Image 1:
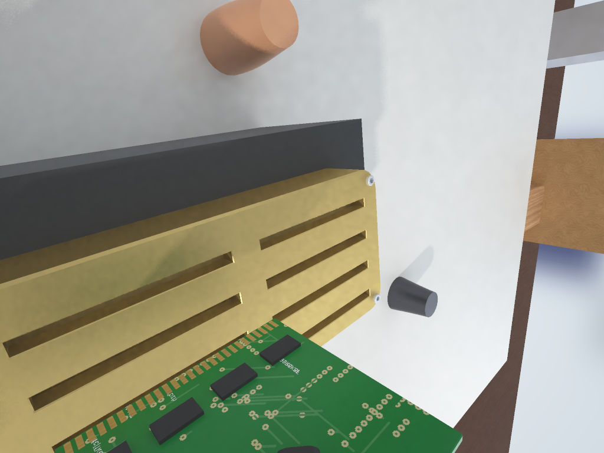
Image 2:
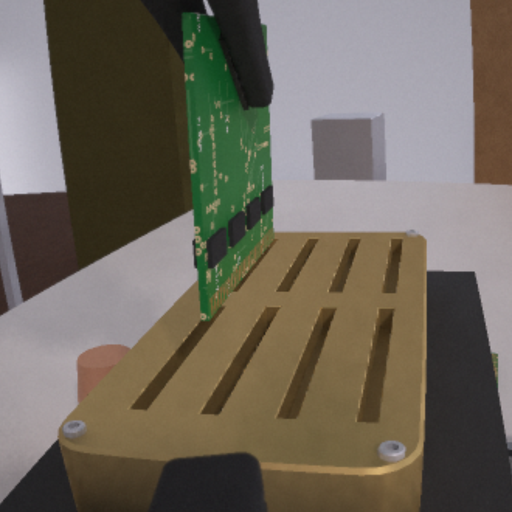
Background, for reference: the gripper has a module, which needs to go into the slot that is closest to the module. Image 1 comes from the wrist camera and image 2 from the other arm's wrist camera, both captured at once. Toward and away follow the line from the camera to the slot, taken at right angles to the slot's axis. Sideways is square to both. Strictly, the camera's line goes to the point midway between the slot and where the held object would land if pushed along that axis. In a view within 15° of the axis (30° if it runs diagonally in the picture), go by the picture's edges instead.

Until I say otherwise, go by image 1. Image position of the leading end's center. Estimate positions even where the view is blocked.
(187,372)

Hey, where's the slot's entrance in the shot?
(155,342)

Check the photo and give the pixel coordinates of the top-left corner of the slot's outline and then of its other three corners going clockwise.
(28,398), (239,293), (241,303), (34,411)

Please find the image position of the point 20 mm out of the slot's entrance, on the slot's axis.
(185,374)

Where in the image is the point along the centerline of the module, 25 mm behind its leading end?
(243,435)

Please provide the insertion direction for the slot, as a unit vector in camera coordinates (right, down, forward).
[-0.68, -0.16, 0.72]

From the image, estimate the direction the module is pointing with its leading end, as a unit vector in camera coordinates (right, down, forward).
[-0.68, -0.19, 0.71]

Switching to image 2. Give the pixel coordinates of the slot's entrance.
(246,350)

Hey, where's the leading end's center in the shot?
(243,273)

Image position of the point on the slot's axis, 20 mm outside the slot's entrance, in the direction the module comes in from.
(238,269)

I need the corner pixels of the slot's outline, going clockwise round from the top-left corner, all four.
(266,305), (280,306), (218,414), (199,412)

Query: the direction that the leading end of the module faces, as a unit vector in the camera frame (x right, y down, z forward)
[0.03, 0.92, 0.40]

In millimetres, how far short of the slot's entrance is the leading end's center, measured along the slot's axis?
18.6 mm

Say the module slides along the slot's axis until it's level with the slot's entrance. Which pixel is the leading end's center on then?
(250,349)

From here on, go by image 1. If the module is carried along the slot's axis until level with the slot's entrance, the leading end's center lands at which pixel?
(159,342)

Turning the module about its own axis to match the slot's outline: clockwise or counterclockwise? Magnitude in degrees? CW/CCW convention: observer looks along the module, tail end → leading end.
0°

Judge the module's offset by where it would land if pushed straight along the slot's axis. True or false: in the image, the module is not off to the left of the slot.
True

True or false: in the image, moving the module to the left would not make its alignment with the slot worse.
True

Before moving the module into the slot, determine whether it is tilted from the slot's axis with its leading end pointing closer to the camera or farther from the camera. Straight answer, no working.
closer

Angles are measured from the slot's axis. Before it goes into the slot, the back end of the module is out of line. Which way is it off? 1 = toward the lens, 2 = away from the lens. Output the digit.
2

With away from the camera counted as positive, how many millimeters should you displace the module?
-1.0 mm

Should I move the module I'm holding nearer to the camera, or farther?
I should move it nearer.
